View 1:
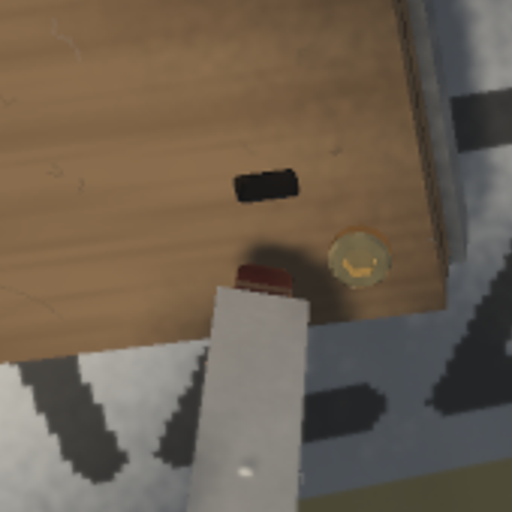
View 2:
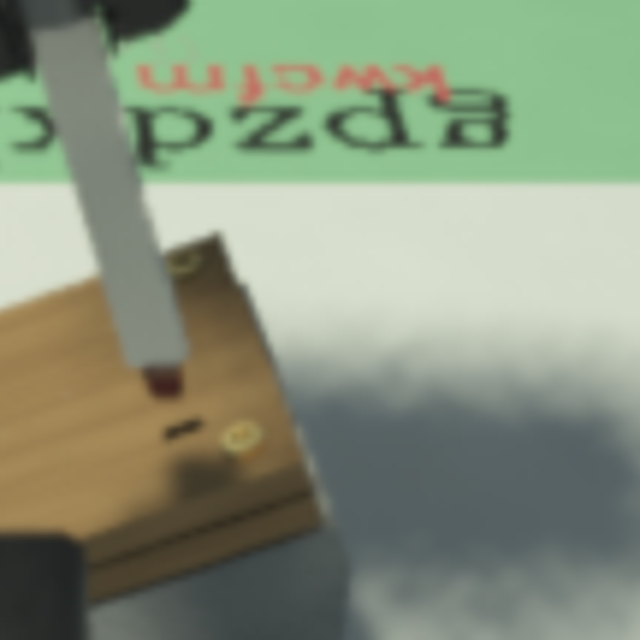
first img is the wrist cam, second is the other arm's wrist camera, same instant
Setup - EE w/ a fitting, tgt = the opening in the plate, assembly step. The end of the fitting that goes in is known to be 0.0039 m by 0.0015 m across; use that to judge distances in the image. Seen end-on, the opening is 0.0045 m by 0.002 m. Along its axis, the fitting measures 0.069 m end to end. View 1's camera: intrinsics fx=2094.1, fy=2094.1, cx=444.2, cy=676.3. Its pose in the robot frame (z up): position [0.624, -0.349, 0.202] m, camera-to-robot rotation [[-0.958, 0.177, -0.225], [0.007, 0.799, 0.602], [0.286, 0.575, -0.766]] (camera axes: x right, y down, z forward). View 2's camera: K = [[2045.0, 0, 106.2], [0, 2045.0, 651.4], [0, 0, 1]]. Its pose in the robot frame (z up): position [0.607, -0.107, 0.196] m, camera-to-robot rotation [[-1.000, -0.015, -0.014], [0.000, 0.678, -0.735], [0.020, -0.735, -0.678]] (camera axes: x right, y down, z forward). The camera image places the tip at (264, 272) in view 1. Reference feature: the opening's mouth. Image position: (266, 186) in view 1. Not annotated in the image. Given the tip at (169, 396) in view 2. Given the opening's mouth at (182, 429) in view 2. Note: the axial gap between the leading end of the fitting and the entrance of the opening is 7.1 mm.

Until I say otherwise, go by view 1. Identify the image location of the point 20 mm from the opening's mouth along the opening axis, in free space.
(237, 329)

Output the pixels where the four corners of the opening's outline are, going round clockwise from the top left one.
(232, 177), (294, 169), (300, 195), (238, 203)

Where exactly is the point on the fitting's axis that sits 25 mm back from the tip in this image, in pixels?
(245, 464)

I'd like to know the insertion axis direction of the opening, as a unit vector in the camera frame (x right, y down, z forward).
[0.03, -0.64, 0.77]

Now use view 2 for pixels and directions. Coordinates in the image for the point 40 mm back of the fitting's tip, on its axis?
(71, 56)

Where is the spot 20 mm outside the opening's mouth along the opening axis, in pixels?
(129, 283)

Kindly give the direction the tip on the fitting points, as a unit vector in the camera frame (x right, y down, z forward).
[0.25, 0.70, 0.67]

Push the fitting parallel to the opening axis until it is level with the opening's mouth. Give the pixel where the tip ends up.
(187, 446)

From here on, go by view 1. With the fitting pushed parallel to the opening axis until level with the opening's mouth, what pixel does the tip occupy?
(274, 224)

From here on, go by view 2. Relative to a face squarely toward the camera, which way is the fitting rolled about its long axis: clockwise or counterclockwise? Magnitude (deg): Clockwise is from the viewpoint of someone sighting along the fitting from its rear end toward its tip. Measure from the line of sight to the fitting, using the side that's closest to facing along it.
Unclear from this view: probably between 49 degrees clockwise and 12 degrees counterclockwise. A closer look or another angle would help.

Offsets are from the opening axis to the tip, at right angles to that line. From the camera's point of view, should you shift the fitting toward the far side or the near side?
The far side

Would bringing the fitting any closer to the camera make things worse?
Yes

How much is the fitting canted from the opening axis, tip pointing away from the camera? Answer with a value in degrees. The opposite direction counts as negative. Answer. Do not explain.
-1

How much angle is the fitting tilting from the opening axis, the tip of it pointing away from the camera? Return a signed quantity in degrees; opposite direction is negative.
-1

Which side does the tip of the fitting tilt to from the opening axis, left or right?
left

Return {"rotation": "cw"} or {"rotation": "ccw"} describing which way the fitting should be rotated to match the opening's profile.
{"rotation": "ccw"}

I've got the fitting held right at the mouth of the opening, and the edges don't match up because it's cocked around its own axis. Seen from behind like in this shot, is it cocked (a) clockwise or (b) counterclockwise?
a

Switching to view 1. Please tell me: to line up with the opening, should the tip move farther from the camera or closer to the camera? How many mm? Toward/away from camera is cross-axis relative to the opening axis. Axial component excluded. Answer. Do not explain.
closer, 2.8 mm
